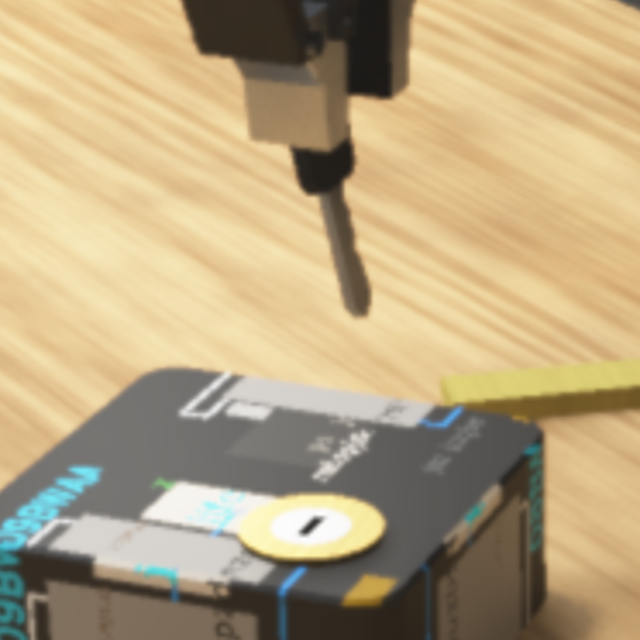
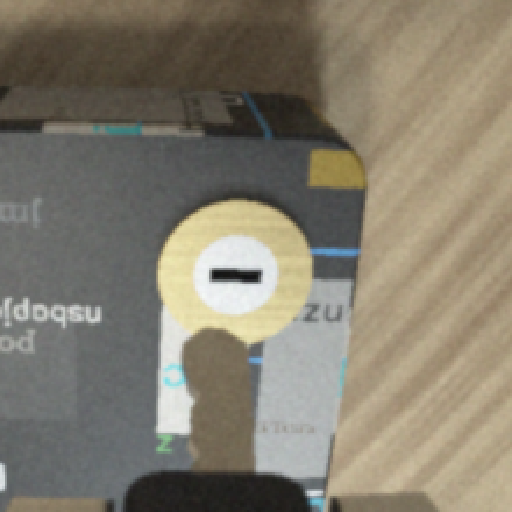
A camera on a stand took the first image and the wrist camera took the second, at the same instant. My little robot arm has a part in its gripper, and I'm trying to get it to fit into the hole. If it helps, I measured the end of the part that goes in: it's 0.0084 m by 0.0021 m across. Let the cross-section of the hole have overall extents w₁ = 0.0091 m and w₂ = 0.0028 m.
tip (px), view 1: (362, 316)
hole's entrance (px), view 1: (311, 526)
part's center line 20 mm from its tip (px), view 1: (337, 211)
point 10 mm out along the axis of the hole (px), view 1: (309, 477)
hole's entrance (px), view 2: (236, 275)
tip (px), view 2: (213, 334)
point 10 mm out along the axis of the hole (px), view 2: (242, 298)
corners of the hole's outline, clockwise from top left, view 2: (210, 267), (262, 268), (261, 283), (209, 282)
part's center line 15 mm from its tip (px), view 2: (215, 416)
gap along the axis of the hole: 40.4 mm
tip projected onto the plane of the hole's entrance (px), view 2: (195, 229)
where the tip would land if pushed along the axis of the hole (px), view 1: (367, 516)
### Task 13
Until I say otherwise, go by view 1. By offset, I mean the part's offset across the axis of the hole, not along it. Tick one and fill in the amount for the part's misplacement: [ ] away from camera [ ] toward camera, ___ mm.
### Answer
Away from camera, 3.4 mm
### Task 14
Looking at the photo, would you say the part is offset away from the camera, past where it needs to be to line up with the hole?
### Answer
Yes
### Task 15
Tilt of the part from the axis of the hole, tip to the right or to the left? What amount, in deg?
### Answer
right, 11 degrees
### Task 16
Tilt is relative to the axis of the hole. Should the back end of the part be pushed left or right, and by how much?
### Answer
Right, 11°
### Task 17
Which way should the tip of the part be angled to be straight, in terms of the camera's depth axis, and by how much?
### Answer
Away from the camera, 8°
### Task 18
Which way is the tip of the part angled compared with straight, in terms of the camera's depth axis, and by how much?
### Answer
Toward the camera, 8°
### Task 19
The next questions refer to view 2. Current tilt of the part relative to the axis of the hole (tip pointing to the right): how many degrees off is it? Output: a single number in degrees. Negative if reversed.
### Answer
6
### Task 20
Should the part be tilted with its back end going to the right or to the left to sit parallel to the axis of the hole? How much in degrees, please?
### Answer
right, 6 degrees
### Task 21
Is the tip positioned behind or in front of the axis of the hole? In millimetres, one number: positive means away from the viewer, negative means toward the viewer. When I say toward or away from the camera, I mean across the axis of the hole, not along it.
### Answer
-9.8
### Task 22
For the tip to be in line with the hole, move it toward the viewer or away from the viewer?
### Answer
away
